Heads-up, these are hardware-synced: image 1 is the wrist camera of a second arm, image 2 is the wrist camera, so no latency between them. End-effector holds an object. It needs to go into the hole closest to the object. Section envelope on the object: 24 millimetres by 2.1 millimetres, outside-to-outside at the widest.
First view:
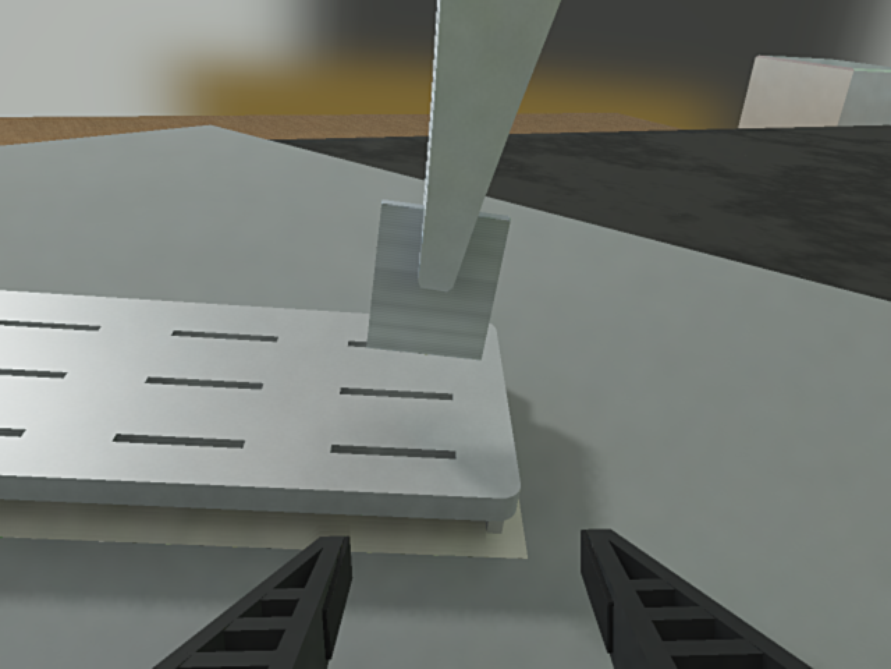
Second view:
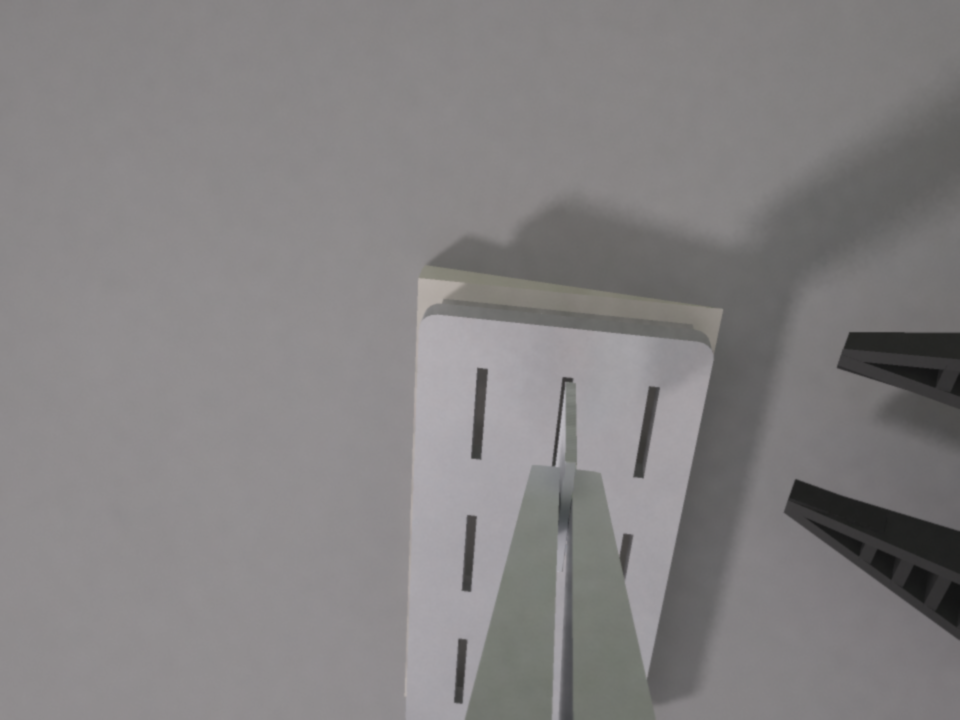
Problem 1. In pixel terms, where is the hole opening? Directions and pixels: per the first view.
(396, 393)
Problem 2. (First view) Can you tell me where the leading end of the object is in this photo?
(424, 351)
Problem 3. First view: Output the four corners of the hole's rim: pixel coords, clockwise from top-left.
(340, 387), (452, 393), (453, 400), (339, 394)
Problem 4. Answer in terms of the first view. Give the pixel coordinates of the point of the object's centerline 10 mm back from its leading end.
(430, 311)
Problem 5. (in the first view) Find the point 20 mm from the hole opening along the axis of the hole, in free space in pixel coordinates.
(402, 313)
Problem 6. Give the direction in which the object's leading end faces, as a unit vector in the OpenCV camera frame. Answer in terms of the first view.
[-0.14, 0.83, 0.53]
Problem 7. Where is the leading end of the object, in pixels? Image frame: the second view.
(564, 432)
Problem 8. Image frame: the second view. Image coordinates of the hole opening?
(562, 424)
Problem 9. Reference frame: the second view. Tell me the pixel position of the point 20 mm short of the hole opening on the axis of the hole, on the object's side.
(559, 475)
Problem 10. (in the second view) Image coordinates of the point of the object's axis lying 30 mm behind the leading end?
(563, 512)
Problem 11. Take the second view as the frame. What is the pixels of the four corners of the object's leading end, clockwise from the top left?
(565, 381), (575, 382), (563, 480), (553, 479)
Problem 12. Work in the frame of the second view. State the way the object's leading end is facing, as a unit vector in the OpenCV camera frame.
[0.09, -0.42, 0.90]
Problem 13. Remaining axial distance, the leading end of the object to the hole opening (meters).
0.011 m
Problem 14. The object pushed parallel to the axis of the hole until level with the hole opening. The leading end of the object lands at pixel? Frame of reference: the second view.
(566, 405)
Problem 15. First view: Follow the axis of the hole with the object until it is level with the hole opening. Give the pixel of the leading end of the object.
(420, 396)
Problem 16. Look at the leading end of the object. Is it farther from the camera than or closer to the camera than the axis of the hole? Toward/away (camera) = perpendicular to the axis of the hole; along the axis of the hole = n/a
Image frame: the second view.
Closer
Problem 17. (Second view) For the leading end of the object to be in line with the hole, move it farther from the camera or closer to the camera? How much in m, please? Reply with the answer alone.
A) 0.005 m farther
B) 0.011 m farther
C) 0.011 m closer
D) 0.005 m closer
A
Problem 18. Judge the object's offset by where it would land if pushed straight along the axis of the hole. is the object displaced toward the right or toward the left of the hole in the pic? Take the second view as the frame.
toward the right
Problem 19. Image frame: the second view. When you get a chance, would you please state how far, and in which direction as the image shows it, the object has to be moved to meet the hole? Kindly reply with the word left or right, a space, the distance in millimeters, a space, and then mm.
left 1 mm
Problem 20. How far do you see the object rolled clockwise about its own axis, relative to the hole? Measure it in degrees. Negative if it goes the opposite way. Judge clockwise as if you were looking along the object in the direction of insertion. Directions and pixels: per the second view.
0
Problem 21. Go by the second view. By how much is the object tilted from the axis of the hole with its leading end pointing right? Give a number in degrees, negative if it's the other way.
-1
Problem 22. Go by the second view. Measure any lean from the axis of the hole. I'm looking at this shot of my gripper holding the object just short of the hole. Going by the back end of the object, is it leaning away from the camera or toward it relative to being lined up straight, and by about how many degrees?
Toward the camera, 3°
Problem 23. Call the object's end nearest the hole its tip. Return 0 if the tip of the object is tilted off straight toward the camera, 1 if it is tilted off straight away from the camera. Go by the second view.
1
